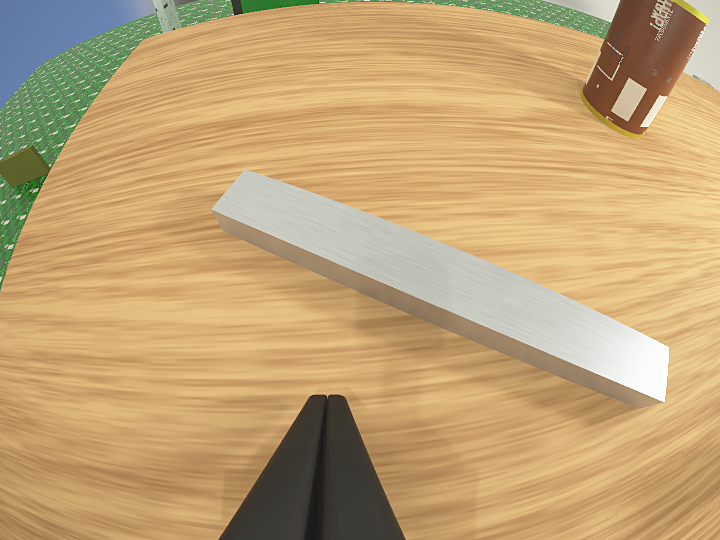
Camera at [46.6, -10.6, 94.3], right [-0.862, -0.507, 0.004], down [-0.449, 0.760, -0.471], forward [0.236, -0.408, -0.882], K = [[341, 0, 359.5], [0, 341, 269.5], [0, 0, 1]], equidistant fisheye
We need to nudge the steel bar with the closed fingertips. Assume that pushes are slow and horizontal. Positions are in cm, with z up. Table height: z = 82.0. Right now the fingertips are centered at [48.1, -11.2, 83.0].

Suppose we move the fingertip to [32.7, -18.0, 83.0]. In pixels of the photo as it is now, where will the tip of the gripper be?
[693, 396]

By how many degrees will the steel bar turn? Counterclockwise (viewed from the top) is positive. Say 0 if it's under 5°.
0
